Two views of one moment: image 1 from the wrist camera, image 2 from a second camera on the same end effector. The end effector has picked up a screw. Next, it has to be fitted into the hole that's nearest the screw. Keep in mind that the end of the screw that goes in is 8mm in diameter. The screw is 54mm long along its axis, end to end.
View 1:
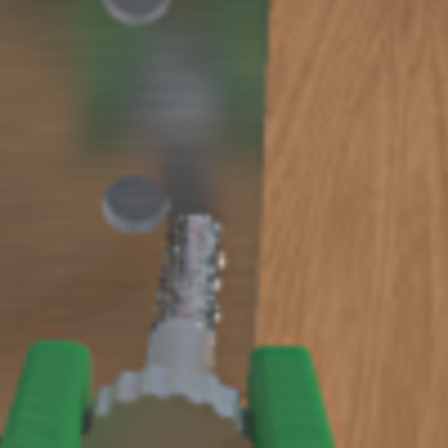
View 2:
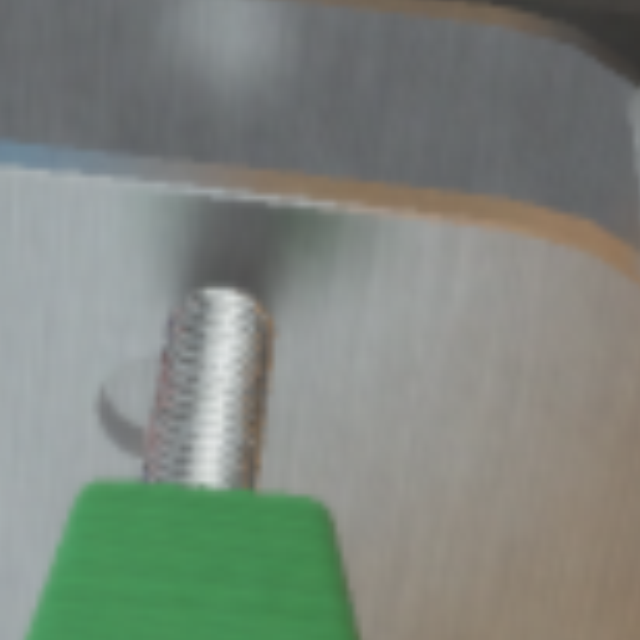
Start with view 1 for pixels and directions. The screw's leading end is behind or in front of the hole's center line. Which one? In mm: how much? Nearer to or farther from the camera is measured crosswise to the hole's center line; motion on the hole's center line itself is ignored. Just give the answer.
behind, 4 mm
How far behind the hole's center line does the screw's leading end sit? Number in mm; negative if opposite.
4
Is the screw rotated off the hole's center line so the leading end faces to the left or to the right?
right
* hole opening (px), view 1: [135, 205]
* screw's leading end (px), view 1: [194, 238]
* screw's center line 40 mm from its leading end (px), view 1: [175, 395]
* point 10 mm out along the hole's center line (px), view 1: [132, 236]
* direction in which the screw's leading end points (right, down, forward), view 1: [0.07, -0.35, 0.94]
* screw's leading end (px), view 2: [220, 331]
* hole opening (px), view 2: [159, 409]
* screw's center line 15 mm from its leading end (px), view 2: [201, 461]
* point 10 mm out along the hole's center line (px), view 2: [145, 486]
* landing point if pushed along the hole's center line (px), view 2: [222, 314]
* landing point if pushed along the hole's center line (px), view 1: [194, 231]
